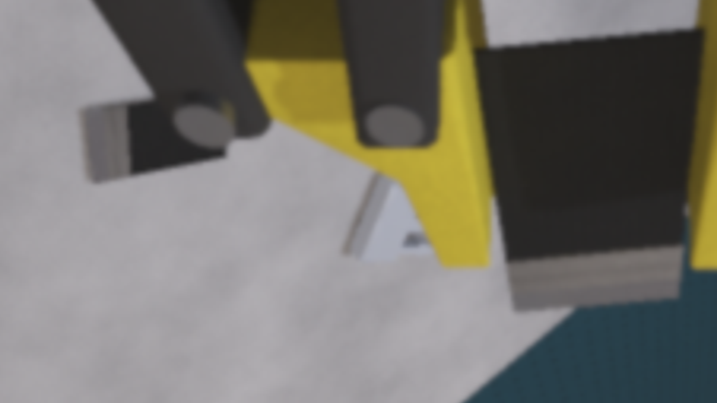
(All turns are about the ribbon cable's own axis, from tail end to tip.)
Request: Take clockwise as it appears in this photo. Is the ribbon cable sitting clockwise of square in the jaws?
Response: No
